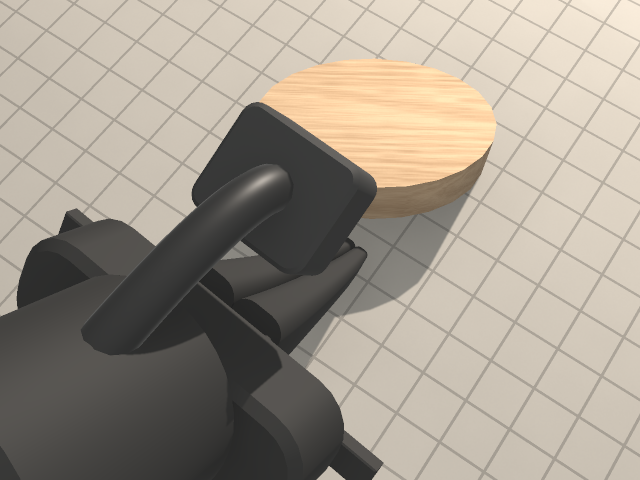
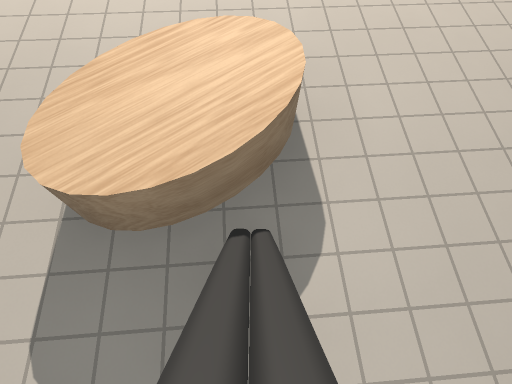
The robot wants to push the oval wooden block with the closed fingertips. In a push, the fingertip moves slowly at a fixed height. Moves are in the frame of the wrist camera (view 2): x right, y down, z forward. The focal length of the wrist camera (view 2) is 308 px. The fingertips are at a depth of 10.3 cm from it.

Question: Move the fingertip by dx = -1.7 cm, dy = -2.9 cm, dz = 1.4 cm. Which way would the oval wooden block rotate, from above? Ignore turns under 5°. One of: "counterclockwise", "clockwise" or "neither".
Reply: neither

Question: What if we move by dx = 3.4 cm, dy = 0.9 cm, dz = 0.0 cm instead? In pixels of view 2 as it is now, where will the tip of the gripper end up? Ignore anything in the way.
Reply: [351, 271]

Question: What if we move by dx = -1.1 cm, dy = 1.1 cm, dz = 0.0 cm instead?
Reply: [216, 278]

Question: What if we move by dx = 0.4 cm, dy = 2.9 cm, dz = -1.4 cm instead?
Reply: [263, 352]
